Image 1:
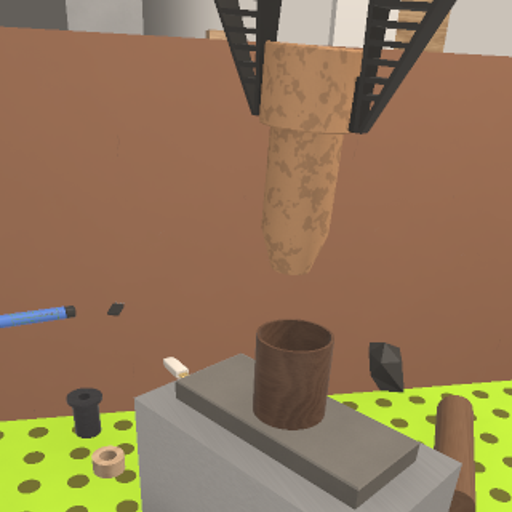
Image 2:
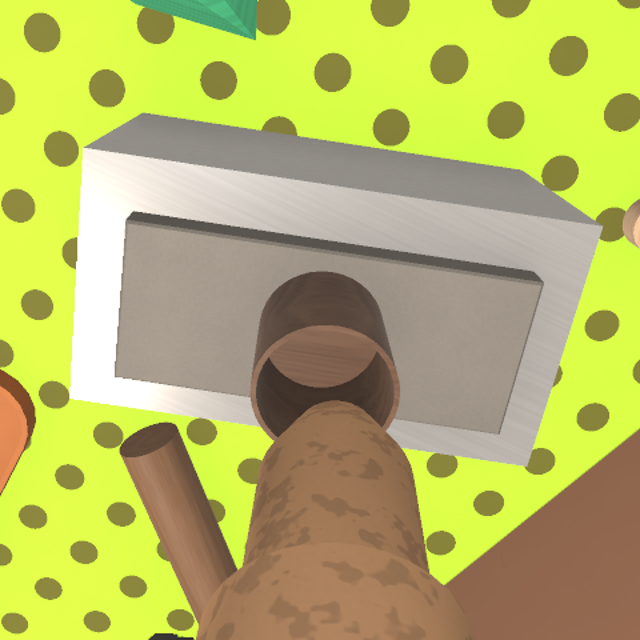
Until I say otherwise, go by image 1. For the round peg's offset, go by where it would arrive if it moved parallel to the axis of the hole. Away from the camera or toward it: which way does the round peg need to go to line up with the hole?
away
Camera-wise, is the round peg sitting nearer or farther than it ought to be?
nearer
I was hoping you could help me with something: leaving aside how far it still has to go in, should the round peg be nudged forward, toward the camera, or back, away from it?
back
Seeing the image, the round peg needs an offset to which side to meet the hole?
The right
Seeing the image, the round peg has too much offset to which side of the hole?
The left
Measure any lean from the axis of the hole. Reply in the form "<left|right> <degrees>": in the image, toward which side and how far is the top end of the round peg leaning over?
right 2.2
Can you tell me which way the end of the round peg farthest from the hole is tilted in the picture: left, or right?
Right
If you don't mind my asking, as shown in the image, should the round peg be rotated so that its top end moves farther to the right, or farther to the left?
Its top end should move 2.2° farther to the left.
